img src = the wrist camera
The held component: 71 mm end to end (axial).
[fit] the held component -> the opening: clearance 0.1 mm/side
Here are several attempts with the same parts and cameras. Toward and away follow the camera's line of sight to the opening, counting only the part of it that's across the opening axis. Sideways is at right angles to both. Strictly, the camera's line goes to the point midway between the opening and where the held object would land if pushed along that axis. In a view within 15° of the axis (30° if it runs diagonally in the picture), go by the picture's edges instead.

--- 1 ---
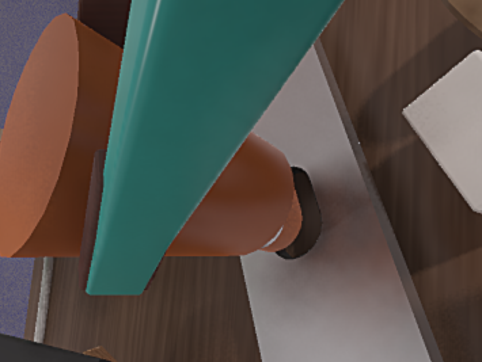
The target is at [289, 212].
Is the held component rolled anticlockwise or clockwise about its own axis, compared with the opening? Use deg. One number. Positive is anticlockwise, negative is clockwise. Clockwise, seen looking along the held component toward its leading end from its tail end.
0

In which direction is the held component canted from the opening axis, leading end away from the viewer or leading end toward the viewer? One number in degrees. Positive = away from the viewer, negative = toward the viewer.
0

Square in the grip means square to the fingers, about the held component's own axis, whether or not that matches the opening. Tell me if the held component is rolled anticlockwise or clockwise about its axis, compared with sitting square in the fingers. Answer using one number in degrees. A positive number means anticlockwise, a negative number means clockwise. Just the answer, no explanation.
0

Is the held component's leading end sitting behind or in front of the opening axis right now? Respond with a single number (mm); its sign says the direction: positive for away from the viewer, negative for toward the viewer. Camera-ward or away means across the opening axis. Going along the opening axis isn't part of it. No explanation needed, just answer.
0.0

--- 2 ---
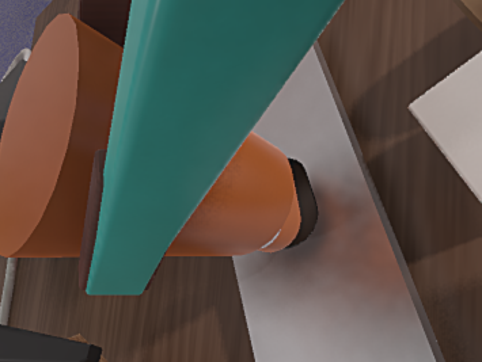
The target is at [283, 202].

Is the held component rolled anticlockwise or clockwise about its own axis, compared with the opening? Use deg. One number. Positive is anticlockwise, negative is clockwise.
-5

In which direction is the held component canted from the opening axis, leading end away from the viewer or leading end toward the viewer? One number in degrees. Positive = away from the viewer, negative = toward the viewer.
-6

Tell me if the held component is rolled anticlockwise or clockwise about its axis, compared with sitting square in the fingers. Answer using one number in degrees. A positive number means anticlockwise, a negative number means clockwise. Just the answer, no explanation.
-5

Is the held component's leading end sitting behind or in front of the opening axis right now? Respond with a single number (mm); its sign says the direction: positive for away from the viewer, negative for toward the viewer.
-2.7

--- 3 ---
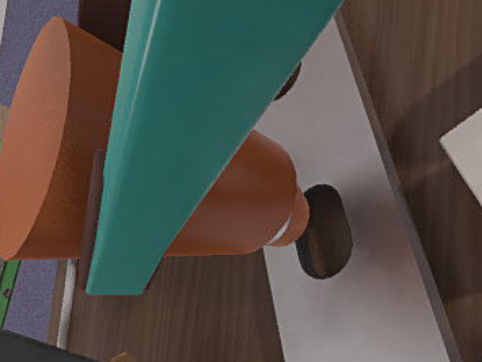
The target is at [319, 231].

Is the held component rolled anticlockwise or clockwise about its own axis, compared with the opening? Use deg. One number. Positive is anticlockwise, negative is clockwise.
13

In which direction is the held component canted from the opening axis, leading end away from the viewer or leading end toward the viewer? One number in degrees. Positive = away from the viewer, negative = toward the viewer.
0

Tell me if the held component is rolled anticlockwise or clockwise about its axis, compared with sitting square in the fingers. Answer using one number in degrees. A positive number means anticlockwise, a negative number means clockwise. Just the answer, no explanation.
10

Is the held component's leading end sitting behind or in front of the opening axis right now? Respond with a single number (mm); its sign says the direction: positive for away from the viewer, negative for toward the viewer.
2.5

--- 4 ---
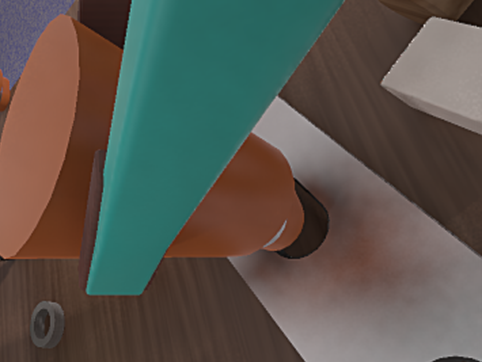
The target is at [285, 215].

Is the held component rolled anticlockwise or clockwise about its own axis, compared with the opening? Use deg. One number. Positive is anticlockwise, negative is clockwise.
-14

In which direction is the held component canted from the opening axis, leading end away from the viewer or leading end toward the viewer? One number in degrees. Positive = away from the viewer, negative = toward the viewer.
-10

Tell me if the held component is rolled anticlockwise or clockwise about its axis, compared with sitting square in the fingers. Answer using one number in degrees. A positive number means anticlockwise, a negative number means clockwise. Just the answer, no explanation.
7

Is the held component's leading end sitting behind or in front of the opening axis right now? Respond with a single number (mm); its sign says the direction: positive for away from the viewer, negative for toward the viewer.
1.8

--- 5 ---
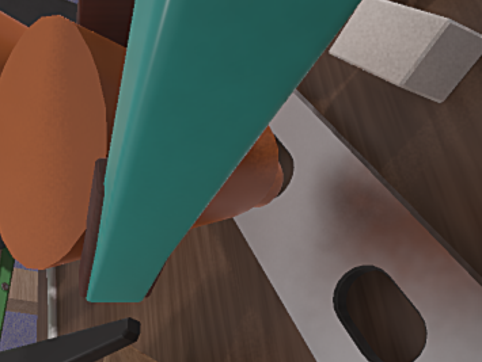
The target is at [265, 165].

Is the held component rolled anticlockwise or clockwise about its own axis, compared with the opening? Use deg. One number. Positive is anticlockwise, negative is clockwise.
-18

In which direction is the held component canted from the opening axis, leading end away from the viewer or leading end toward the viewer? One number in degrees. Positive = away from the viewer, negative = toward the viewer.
13

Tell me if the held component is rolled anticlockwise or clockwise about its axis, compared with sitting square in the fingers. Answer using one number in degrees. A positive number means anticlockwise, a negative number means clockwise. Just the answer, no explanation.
0

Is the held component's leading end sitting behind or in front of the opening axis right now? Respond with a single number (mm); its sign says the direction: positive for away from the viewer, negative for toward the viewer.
-16.2

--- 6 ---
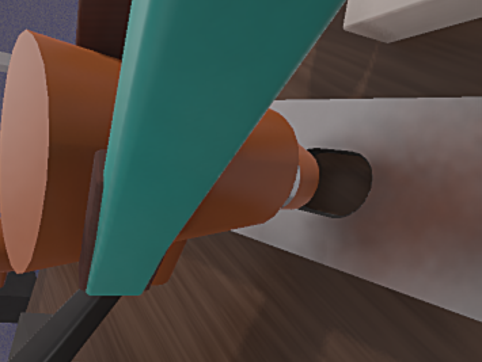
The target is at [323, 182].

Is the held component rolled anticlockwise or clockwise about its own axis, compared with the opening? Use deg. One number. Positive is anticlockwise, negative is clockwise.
-25

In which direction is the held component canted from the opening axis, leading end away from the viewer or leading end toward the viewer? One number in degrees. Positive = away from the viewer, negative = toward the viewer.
-2

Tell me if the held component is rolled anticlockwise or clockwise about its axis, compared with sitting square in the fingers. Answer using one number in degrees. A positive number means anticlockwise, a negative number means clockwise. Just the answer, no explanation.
22

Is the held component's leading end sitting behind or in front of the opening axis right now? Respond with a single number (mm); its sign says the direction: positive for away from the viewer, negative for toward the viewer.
4.3

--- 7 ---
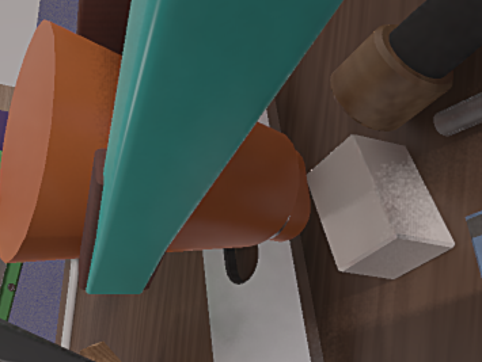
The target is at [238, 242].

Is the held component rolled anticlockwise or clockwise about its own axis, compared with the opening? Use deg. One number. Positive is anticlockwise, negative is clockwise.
-4

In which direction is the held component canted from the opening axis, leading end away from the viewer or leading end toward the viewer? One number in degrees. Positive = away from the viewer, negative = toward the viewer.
2

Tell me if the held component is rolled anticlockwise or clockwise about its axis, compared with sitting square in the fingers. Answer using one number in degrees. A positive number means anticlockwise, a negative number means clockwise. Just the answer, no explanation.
-9

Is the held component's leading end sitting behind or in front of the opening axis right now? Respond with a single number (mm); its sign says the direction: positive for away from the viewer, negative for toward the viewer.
-25.7

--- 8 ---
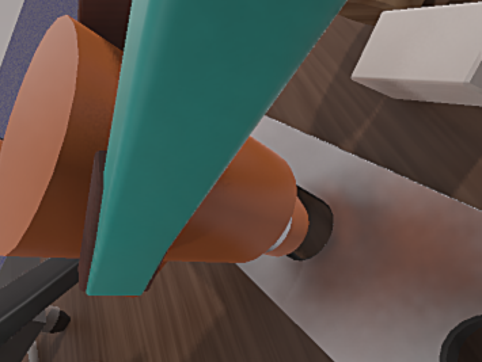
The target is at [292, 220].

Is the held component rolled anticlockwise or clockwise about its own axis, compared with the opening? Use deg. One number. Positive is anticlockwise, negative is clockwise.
-17

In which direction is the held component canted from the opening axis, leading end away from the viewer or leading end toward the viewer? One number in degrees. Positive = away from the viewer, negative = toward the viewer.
0

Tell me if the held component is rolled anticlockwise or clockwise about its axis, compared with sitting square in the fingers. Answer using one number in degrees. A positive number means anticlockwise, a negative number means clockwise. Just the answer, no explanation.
16

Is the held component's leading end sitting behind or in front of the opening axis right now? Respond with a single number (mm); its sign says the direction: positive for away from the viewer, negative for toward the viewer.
0.0
